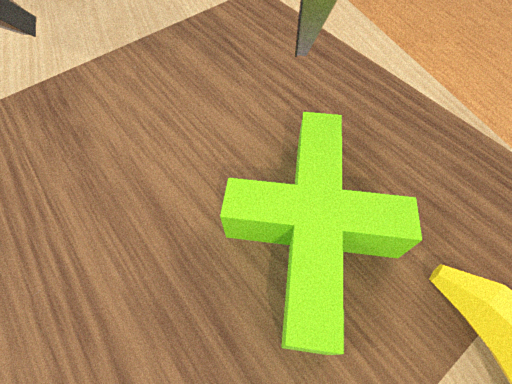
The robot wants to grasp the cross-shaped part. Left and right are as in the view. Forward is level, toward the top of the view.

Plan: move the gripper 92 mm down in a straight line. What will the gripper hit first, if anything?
The cross-shaped part
